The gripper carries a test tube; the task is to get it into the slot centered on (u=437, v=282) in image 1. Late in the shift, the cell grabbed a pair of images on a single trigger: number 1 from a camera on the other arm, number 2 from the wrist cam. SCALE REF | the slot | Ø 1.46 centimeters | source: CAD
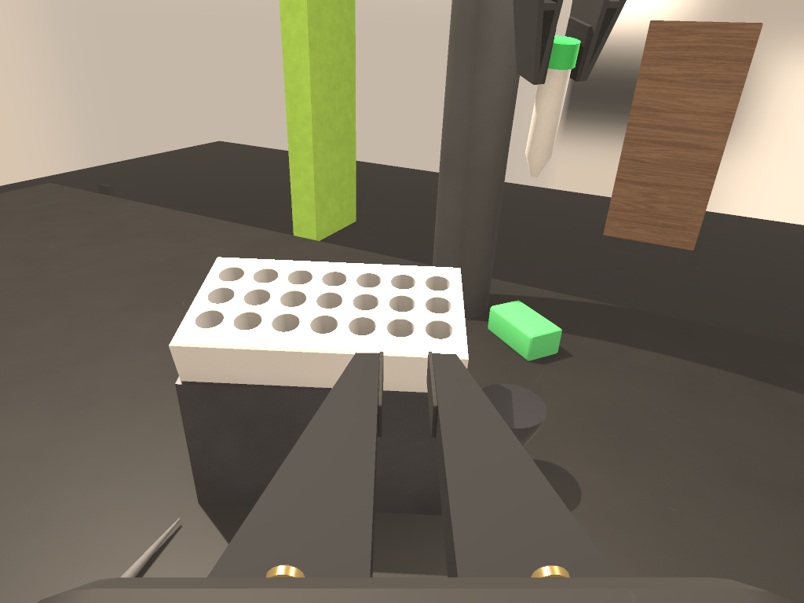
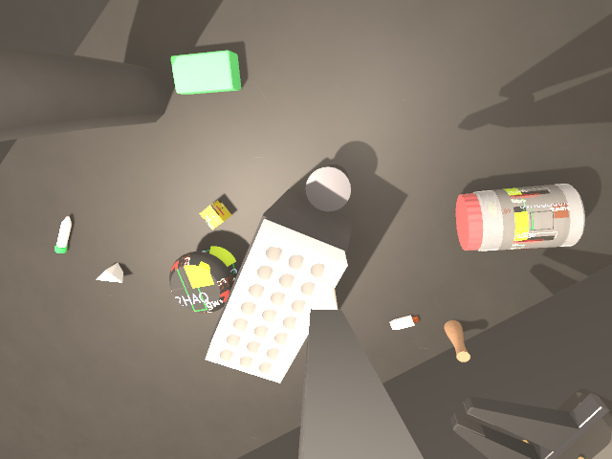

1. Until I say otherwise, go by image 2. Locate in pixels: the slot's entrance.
[274, 253]
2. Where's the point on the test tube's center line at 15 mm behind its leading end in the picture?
[325, 296]
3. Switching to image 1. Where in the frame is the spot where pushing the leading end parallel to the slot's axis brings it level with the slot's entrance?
[507, 310]
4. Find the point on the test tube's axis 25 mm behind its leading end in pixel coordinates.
[545, 122]
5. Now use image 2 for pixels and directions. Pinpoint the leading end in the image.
[323, 281]
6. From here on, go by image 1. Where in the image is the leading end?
[534, 176]
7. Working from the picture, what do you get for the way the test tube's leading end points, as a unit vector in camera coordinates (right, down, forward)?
[-0.03, 0.78, 0.63]
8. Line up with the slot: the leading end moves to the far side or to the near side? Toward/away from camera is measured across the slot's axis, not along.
Far side
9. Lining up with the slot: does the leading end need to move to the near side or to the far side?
Far side
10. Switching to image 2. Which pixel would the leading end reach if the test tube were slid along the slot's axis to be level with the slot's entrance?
[318, 225]
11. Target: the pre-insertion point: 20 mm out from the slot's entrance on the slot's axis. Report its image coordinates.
[272, 266]
